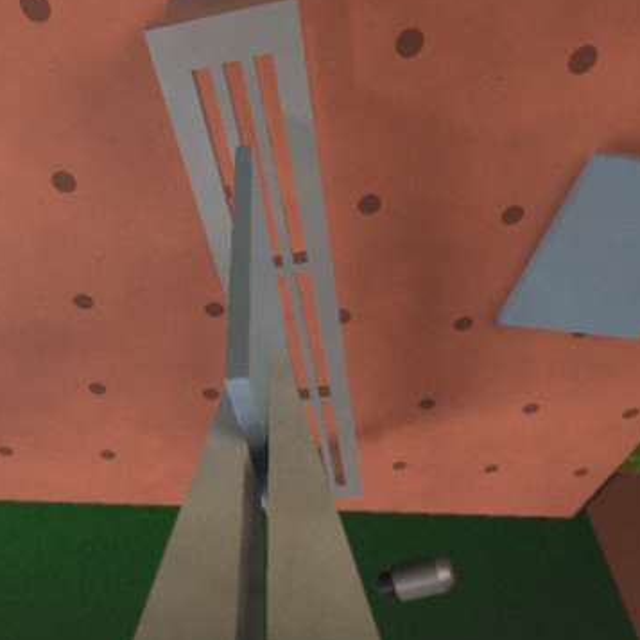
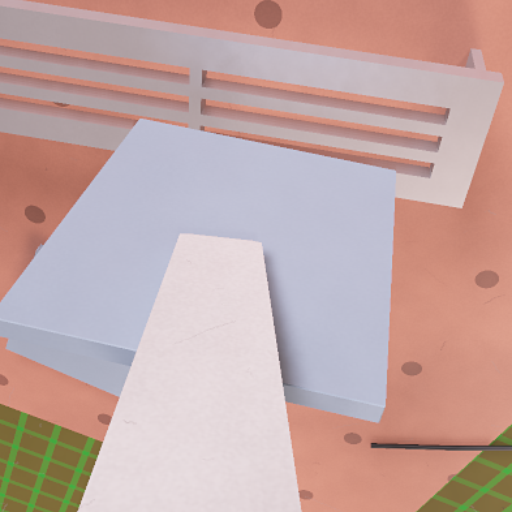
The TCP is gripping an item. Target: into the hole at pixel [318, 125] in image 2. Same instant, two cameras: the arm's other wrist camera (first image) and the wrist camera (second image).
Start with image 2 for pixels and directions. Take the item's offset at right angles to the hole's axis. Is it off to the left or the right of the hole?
left

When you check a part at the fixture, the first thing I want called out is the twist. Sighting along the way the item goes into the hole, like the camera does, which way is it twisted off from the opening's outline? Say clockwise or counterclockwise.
clockwise
